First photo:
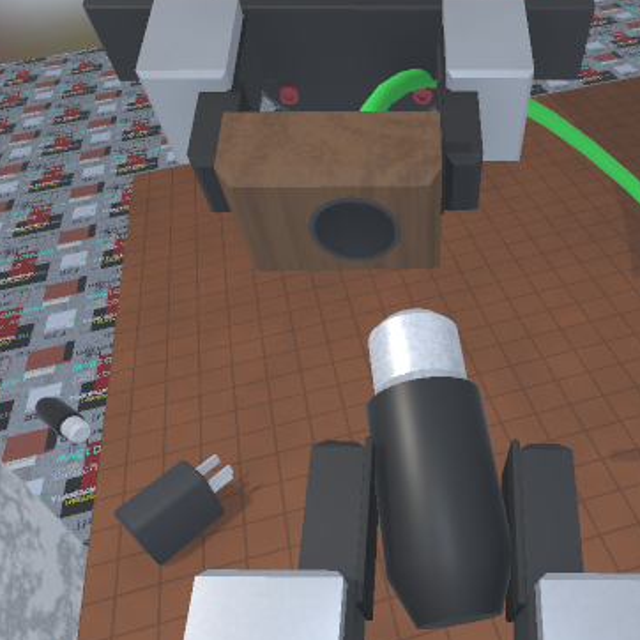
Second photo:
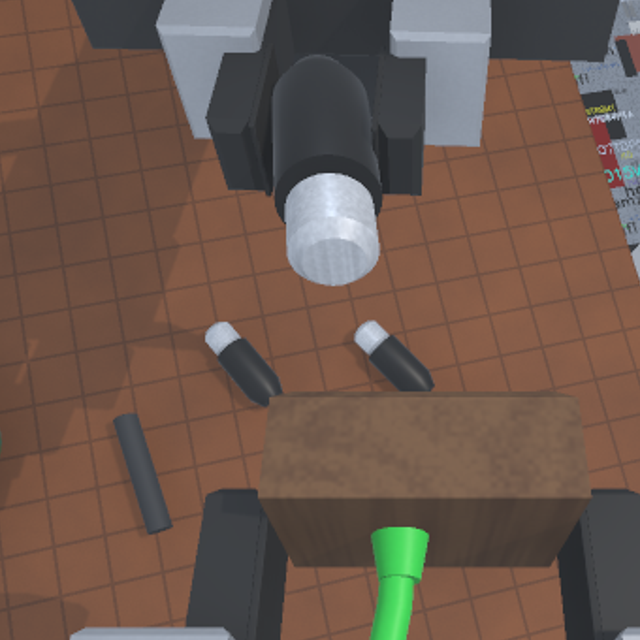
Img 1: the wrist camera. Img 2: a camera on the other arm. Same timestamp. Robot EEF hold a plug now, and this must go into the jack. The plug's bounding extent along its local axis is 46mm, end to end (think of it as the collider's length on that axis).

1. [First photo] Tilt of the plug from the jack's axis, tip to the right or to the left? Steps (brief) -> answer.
Tip at (411, 326)
30 mm back along its center line: (440, 503)
If it were straight, that would be at (414, 504)
The difference has a component of 26.6 px to the right
At about 6.98 px/mm, that's 26.6 / 6.98 = 3.8 mm
Its back end leans asin(3.8 / 30) = 7° that way, so its tip points to the left
Answer: left
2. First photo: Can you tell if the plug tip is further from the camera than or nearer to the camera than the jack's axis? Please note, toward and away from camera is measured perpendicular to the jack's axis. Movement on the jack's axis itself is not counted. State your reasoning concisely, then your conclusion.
The first photo: tip at (411, 326), jack at (355, 231)
The second photo: tip at (334, 262), jack at (401, 431)
Let g be the gap along the axis, d the offset away from the first photo's camera, and s the offset to the right in the first photo
s ≈ 9.9 mm
In the first photo it looks 14.2 mm out along the axis: 0.75 g + 0.66 d - 0.04 s = 14.2
In the second photo it looks 26.2 mm out along the axis: 0.88 g - 0.47 d - 0.05 s = 26.2
Solving: g = 26.2 mm, d = -7.7 mm
Answer: nearer
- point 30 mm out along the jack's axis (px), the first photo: (350, 368)
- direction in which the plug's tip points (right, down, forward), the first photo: [-0.16, -0.90, 0.39]
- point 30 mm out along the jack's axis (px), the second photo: (402, 274)
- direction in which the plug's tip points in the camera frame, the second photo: [0.12, 0.86, -0.50]
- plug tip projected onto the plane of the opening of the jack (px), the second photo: (323, 408)
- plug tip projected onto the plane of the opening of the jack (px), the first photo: (409, 204)
